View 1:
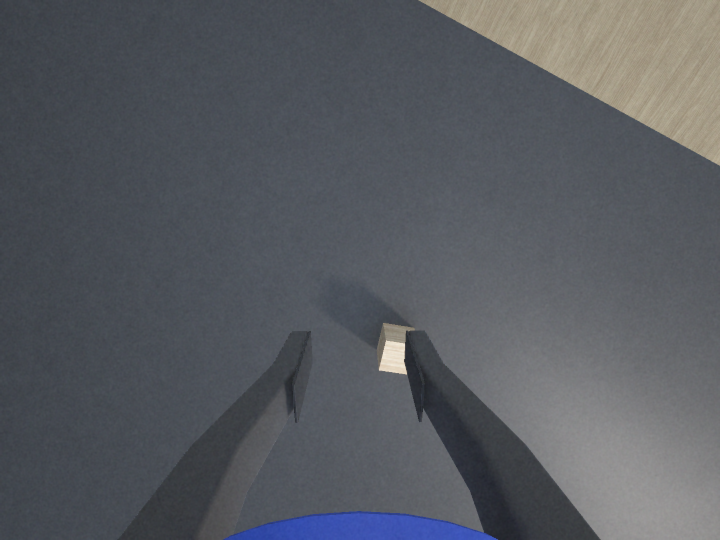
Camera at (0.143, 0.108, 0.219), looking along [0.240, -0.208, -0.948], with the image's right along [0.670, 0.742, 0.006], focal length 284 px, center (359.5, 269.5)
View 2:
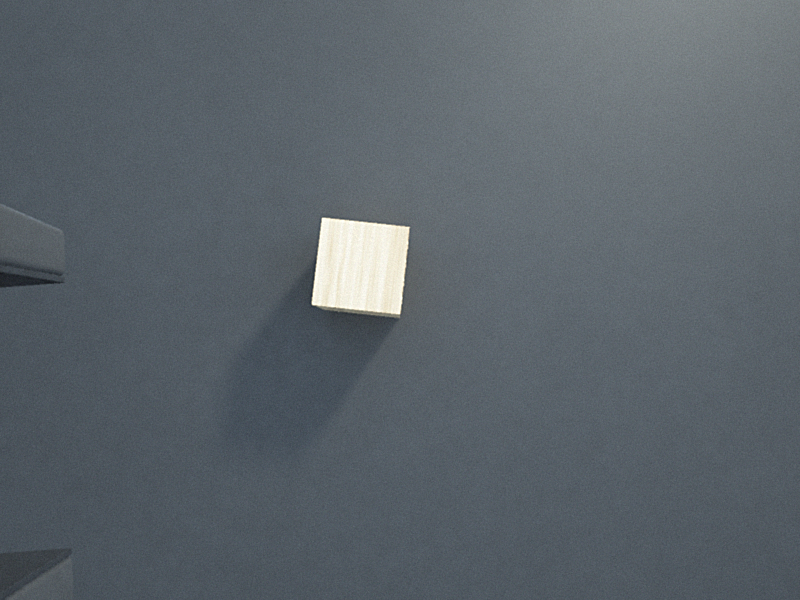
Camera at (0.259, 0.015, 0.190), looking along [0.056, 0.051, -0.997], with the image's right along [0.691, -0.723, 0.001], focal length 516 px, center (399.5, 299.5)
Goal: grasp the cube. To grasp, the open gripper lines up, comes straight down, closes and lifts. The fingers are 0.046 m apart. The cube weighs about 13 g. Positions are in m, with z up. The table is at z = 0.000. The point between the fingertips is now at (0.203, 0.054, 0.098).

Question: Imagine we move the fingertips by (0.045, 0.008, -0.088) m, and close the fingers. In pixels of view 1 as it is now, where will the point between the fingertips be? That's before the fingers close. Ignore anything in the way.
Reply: (402, 315)

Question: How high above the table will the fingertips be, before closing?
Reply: 0.010 m

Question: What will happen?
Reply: The fingers miss it, and close on air.
